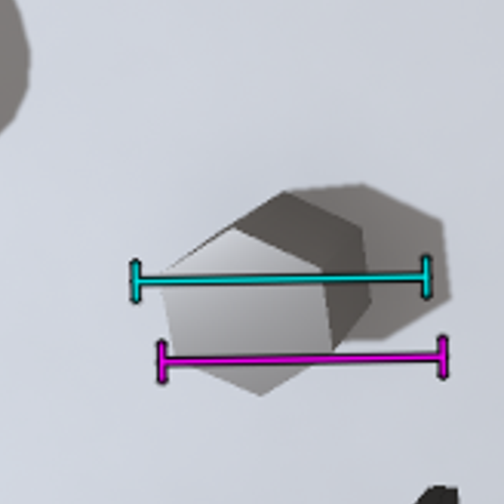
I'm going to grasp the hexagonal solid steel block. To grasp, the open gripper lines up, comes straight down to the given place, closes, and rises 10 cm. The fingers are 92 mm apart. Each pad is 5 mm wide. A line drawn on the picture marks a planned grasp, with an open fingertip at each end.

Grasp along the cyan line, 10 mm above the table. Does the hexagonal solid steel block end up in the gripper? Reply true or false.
true
